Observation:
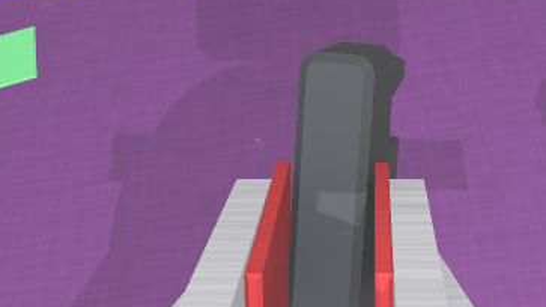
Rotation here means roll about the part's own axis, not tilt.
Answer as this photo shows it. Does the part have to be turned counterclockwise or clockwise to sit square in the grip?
counterclockwise
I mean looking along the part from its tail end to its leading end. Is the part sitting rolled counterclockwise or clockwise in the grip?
clockwise
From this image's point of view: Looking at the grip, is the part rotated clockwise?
yes
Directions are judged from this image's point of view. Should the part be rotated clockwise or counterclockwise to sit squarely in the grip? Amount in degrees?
4° counterclockwise
